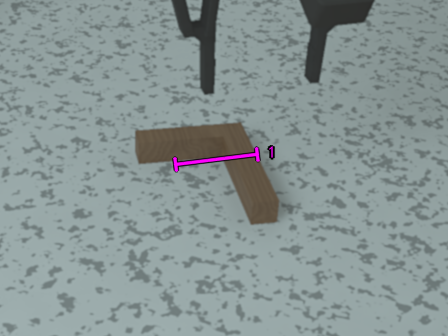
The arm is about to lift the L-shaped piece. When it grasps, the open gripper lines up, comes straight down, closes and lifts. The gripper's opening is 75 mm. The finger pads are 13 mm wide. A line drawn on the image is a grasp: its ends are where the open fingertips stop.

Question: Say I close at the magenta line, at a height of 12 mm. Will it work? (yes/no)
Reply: yes
